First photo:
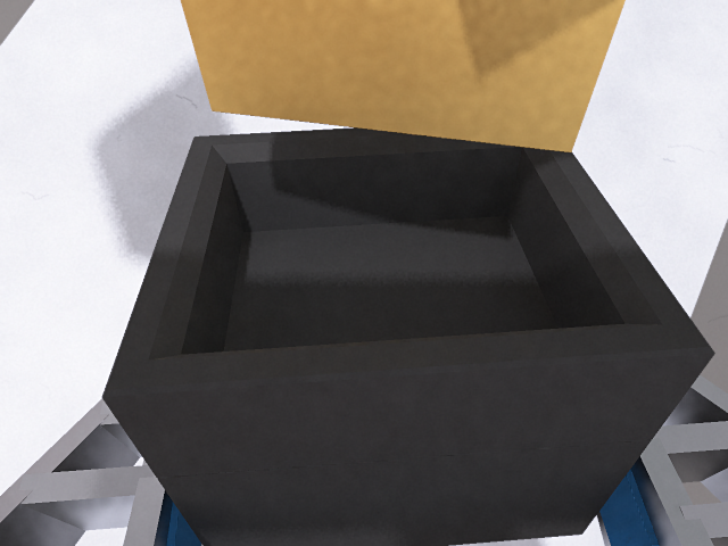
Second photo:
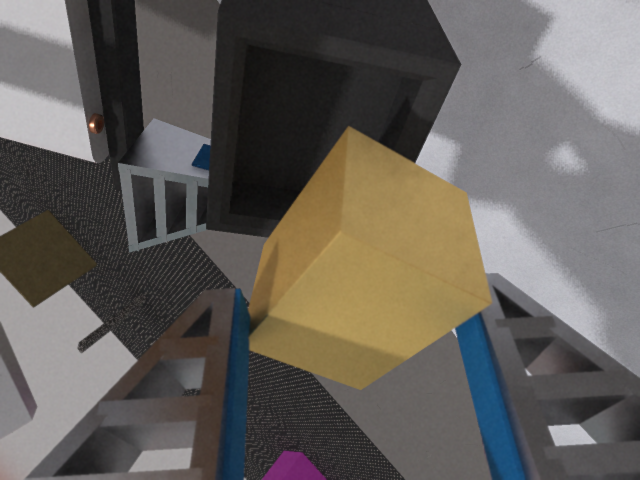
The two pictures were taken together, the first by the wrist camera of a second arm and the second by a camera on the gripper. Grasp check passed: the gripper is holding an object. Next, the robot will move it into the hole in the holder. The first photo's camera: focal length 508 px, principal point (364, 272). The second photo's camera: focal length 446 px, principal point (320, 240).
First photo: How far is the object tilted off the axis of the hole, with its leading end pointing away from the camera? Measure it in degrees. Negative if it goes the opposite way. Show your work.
If it were straight, the object would be seen about 69° from end-on
It's seen about 62° from end-on
Its tail end leans 69 - 62 = 7° towards the camera, so its leading end points away from the camera
Answer: +7
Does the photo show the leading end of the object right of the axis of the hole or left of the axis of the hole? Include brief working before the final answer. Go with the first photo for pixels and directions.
Leading end at (405, 63), hole at (388, 215)
Gap along the axis ≈ 13.1 mm
Pushed straight in, it lands at (401, 170)
Its miss has a component of 12.5 px right
Scale that way ≈ 8.55 px/mm
Offset = 12.5 / 8.55 = 1.5 mm
Answer: right
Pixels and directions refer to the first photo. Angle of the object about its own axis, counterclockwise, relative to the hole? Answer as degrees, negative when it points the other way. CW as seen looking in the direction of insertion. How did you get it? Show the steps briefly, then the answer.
Across its leading end, its midline runs from (257, 50) to (567, 79)
Matched to the hole, that would run from (248, 72) to (559, 55)
So it's rolled about 17° clockwise
Answer: -17
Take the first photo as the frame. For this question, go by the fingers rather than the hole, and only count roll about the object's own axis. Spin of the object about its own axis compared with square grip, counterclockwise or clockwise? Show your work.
Across its leading end, its midline runs from (257, 50) to (567, 79)
Square in the fingers, that would run from (250, 94) to (542, 36)
So it's rolled about 32° clockwise
Answer: clockwise
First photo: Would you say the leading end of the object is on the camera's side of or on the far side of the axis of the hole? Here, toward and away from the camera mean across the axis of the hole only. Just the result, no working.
far side
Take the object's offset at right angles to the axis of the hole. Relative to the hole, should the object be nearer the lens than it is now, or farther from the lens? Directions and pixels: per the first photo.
Nearer
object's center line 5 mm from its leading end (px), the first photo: (407, 15)
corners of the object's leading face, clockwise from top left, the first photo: (292, 2), (564, 23), (571, 154), (212, 112)
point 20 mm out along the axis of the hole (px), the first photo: (390, 23)
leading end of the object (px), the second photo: (357, 219)
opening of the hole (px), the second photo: (314, 160)
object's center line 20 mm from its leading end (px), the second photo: (353, 303)
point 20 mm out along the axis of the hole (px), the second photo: (316, 230)
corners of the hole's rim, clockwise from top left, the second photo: (245, 49), (424, 85), (361, 237), (228, 218)
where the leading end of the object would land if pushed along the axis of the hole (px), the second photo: (352, 177)
